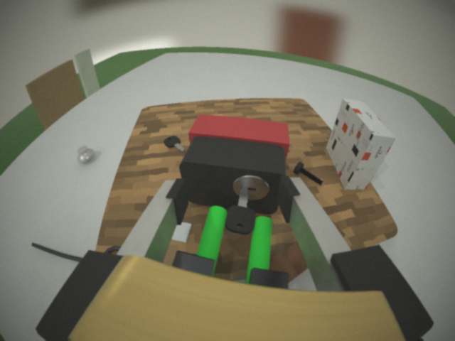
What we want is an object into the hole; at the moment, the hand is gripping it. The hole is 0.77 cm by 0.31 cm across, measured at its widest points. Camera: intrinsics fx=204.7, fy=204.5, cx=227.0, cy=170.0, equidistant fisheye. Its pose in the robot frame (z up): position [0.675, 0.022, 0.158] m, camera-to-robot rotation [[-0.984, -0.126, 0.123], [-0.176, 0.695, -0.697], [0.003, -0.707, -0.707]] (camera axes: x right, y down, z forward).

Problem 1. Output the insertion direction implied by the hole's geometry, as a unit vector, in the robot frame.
[0.00, -1.00, 0.00]
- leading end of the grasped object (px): [245, 187]
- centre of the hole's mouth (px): [250, 189]
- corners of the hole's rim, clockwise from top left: [246, 187], [256, 188], [255, 190], [245, 189]
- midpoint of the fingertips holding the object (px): [240, 216]
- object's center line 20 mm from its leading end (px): [242, 210]
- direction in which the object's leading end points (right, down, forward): [0.18, -0.72, 0.67]

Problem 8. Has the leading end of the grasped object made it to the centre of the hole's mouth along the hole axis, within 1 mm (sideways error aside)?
yes
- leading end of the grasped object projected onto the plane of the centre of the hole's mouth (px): [245, 187]
